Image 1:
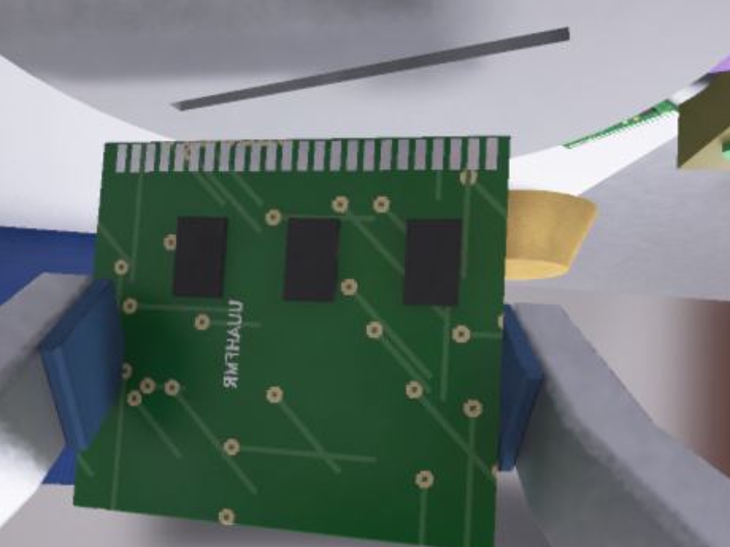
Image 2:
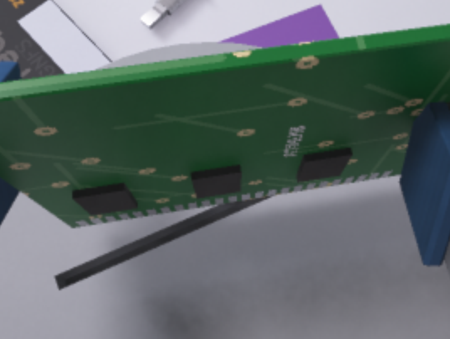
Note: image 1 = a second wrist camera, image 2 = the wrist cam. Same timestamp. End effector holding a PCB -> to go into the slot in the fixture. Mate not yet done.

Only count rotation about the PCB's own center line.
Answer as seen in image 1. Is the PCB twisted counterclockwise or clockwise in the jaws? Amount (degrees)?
13° counterclockwise
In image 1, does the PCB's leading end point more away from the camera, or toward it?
away
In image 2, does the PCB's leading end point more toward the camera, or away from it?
away
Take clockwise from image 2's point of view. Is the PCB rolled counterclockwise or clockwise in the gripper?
counterclockwise
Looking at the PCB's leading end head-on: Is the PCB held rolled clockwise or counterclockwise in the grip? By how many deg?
13° clockwise
